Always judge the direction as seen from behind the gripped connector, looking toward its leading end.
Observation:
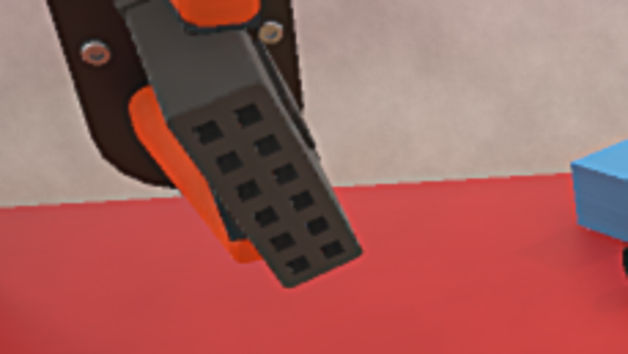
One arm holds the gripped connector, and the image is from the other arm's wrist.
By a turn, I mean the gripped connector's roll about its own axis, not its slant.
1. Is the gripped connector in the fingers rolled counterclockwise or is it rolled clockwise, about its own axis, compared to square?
clockwise

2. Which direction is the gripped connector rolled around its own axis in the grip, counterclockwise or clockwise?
clockwise
